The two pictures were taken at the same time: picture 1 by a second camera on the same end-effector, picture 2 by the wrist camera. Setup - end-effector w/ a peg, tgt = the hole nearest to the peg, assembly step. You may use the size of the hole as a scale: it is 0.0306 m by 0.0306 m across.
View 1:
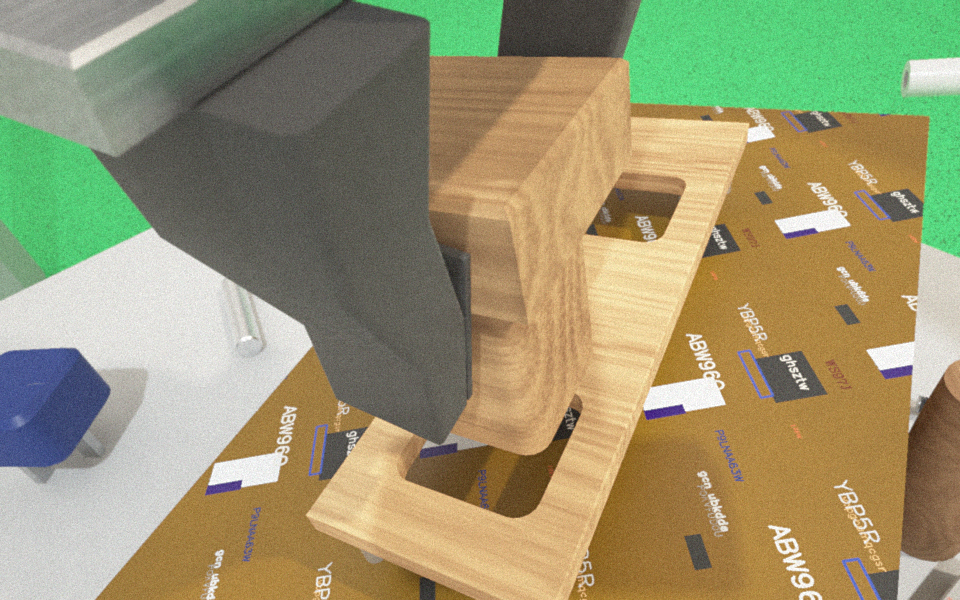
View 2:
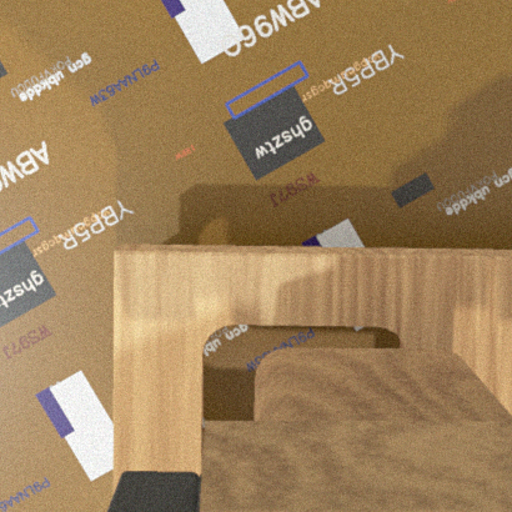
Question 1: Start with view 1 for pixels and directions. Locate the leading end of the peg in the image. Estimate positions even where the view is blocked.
(501, 381)
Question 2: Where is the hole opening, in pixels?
(490, 434)
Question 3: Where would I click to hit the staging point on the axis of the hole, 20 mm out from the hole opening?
(470, 367)
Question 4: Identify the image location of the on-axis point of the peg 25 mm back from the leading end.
(479, 285)
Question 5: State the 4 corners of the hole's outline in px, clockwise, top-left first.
(460, 362), (589, 395), (529, 525), (387, 473)
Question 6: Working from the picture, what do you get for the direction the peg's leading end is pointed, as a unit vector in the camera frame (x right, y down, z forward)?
[0.18, 0.75, 0.64]
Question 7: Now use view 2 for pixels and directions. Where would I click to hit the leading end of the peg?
(360, 452)
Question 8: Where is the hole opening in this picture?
(303, 425)
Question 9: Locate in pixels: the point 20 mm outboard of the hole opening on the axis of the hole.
(314, 491)
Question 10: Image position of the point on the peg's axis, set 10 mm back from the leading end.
(373, 486)
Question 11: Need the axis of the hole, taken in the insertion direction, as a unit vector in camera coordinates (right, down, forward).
[-0.01, -0.06, 1.00]
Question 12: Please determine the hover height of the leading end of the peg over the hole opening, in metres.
0.008
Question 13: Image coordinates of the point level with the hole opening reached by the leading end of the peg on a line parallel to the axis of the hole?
(353, 429)
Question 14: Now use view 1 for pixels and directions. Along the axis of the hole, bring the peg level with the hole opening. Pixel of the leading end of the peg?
(508, 406)
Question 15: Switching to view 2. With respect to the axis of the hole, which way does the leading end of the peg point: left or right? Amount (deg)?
1.4 deg left
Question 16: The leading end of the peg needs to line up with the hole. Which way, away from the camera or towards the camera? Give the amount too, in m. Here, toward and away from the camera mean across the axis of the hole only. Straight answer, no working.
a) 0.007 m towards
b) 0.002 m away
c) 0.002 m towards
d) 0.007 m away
c
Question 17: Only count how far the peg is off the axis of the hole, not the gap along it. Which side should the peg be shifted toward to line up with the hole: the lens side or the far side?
the lens side
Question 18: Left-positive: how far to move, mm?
7 mm
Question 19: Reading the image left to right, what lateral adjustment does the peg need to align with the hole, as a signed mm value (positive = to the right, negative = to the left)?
-7 mm
